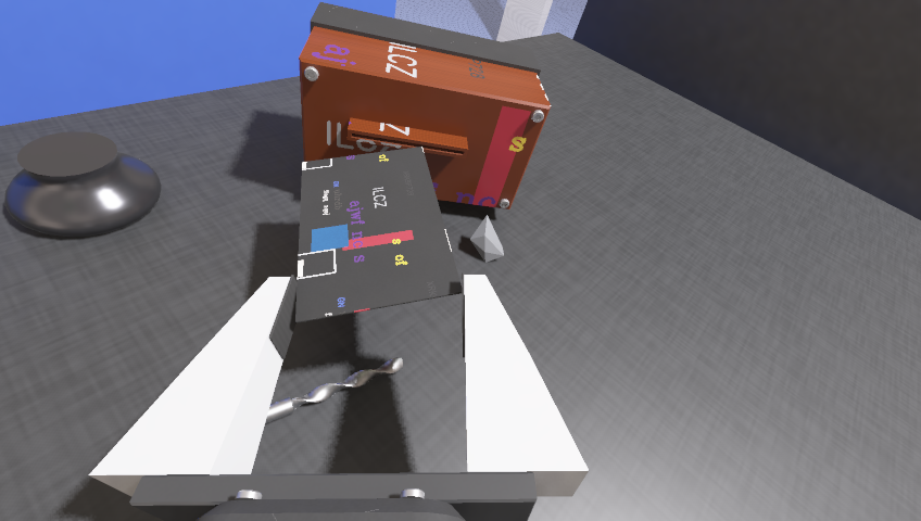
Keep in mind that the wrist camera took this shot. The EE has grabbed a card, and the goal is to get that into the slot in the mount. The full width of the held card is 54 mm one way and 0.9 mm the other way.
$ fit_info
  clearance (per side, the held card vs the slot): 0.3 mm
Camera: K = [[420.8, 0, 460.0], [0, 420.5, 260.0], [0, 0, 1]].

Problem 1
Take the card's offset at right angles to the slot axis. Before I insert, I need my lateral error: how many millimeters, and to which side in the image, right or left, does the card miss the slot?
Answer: 20 mm, left
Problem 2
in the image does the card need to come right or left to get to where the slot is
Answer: right
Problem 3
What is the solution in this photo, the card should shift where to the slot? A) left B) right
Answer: B
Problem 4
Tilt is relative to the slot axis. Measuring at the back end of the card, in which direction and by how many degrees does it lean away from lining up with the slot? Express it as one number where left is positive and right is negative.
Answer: -9.0°
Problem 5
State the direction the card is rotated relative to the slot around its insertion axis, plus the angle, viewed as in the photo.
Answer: counterclockwise, 13.3°
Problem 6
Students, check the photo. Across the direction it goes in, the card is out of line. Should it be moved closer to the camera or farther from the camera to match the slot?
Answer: Farther
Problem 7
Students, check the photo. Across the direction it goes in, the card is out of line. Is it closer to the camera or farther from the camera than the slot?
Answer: Closer
